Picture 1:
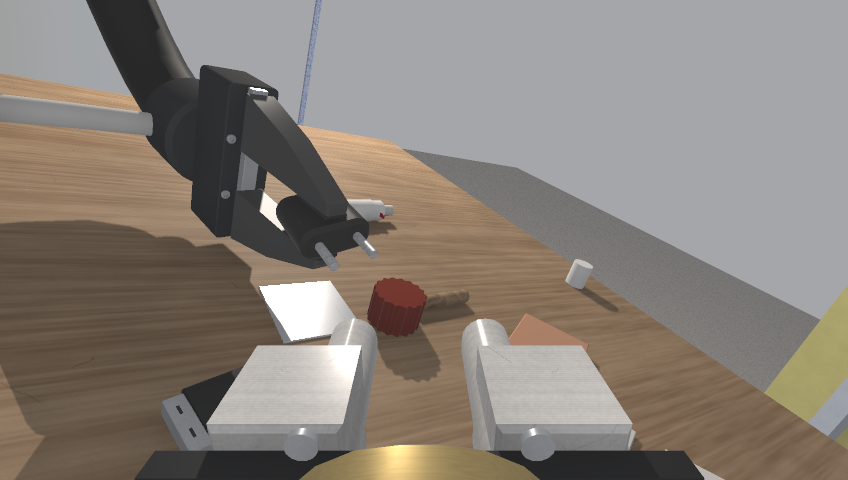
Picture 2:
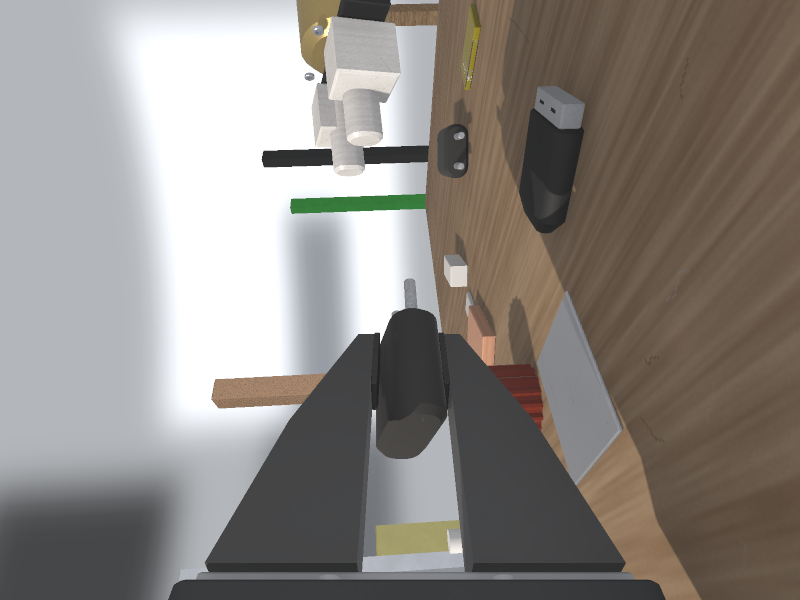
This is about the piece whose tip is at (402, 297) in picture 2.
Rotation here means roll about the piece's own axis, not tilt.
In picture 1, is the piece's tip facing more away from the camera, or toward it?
Toward
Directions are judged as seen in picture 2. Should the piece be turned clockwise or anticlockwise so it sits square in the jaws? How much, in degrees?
Anticlockwise, 15°
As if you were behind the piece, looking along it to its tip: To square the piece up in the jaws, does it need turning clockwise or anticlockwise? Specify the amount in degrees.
Anticlockwise, 15°
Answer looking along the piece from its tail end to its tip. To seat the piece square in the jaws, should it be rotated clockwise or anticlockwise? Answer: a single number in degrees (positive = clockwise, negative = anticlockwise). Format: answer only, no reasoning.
-15
